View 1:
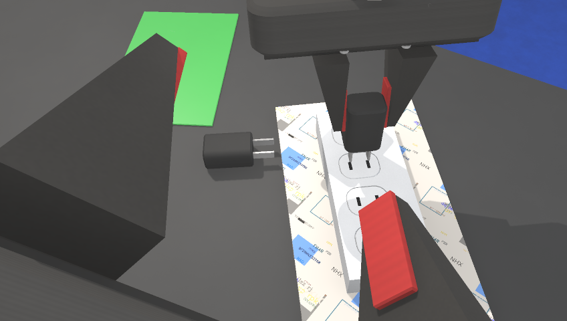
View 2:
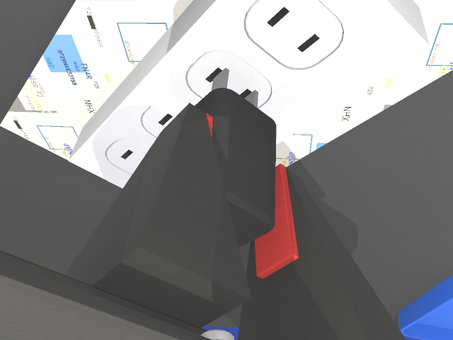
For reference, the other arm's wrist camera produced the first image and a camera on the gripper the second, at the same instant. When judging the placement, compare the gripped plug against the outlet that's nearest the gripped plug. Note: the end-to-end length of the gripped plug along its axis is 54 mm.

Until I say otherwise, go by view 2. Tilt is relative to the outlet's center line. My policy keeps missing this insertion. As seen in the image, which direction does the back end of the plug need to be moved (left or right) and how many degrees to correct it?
Left, 2 degrees

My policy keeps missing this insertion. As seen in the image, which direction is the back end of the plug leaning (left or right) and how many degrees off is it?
Right, 2 degrees

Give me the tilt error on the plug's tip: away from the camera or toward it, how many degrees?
Away from the camera, 2°

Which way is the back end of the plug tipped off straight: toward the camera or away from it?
The back end is tipped toward the camera.

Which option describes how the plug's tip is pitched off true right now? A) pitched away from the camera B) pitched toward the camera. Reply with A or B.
A

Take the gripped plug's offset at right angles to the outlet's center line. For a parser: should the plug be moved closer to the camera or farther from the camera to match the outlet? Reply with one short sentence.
It should be moved farther from the camera.

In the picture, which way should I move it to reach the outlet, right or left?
left

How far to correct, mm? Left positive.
2.3 mm
